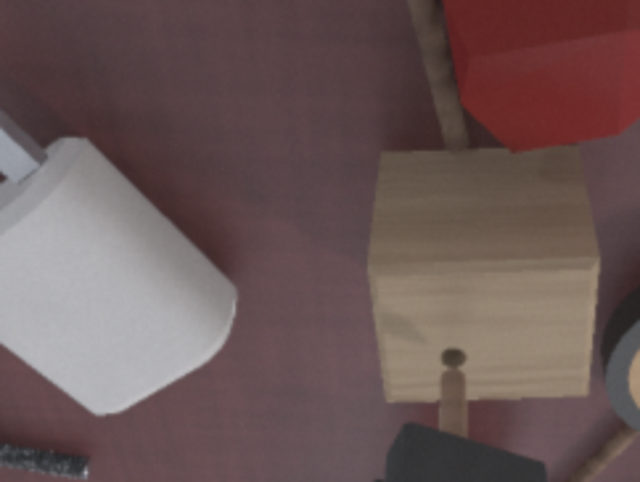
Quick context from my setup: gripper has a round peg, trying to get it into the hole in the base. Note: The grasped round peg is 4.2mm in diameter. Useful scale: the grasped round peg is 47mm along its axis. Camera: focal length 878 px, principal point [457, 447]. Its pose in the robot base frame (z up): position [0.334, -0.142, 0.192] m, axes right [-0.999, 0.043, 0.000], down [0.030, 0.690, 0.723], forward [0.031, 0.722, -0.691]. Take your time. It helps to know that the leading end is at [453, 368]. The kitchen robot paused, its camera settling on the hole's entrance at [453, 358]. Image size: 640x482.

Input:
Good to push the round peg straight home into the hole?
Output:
Yes. It's lined up and straight, so push it straight in.

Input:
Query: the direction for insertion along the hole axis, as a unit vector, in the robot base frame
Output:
[0.00, 0.00, -1.00]

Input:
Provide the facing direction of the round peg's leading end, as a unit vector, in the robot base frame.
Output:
[0.00, 0.00, -1.00]

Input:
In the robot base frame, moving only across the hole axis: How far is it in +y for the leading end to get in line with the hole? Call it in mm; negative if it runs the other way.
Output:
0.1

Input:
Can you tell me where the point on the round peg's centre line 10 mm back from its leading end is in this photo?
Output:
[453, 410]

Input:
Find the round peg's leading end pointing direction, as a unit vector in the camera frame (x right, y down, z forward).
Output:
[0.00, -0.72, 0.69]

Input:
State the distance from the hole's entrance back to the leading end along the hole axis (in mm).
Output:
2.8 mm

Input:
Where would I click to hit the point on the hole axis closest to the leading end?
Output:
[453, 368]

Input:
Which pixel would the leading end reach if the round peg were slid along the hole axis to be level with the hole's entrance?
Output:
[453, 357]
